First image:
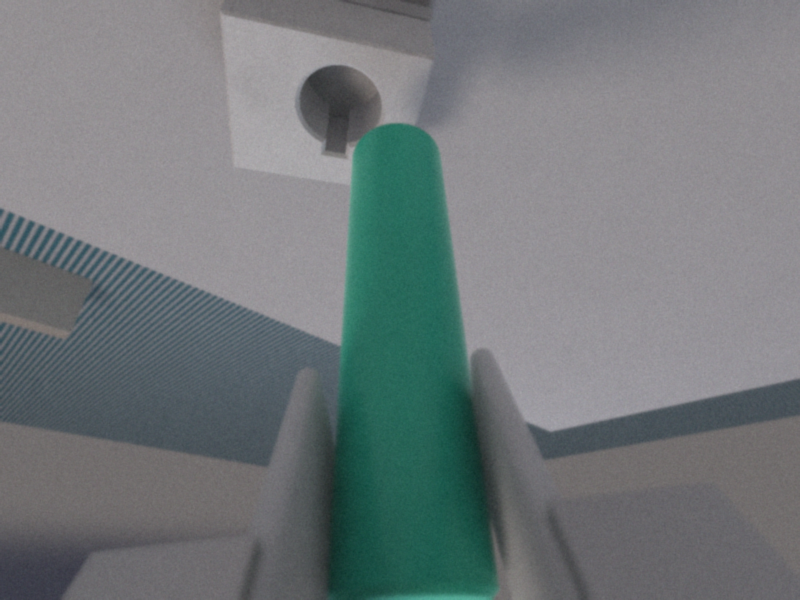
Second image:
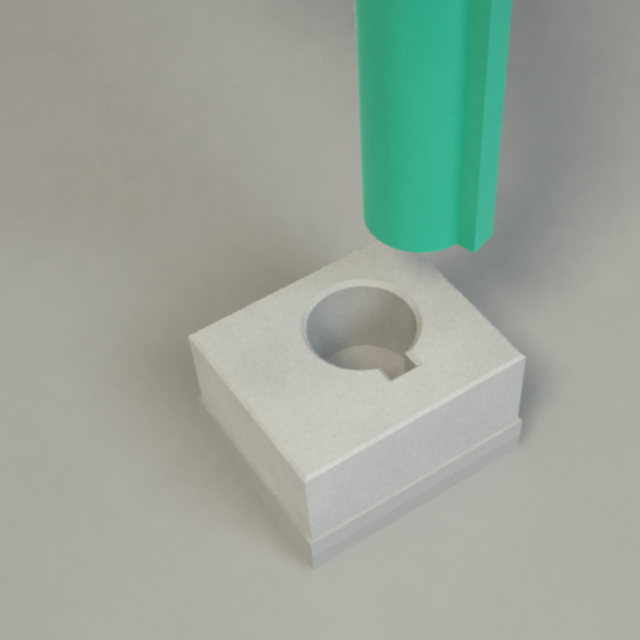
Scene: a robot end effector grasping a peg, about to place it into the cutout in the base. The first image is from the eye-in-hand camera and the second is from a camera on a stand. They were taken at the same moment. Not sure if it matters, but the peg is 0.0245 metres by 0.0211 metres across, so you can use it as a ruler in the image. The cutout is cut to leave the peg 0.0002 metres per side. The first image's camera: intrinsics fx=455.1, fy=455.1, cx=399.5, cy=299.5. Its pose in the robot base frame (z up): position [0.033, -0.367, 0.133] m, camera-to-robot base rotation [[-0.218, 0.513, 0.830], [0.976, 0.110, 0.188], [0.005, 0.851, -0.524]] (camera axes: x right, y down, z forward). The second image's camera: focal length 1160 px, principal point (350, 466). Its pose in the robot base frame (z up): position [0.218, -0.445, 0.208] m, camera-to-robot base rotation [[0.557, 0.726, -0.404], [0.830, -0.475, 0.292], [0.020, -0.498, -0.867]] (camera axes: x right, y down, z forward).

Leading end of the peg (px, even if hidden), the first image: (396, 160)
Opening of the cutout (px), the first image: (340, 108)
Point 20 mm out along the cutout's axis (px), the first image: (336, 154)
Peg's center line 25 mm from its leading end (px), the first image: (399, 234)
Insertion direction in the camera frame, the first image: [-0.03, -0.79, 0.61]
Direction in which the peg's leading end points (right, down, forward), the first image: [-0.03, -0.79, 0.61]
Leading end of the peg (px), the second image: (420, 215)
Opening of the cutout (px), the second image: (361, 323)
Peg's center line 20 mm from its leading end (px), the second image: (421, 126)
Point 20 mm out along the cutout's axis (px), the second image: (357, 247)
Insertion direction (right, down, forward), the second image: [0.04, 0.57, 0.82]
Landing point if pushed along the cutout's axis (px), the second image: (419, 289)
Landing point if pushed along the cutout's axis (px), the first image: (394, 116)
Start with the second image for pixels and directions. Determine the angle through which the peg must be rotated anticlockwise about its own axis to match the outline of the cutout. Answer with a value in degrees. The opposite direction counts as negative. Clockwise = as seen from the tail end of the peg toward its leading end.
-17
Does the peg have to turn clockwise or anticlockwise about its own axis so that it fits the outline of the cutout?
Clockwise
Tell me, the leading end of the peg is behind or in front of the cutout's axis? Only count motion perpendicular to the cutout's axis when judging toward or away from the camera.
Behind
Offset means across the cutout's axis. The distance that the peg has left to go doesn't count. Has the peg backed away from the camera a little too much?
Yes
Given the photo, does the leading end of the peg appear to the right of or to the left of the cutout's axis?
Right
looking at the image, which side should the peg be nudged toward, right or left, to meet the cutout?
left
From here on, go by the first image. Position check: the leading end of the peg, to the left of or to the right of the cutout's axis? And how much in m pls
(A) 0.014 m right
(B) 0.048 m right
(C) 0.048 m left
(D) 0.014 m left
A
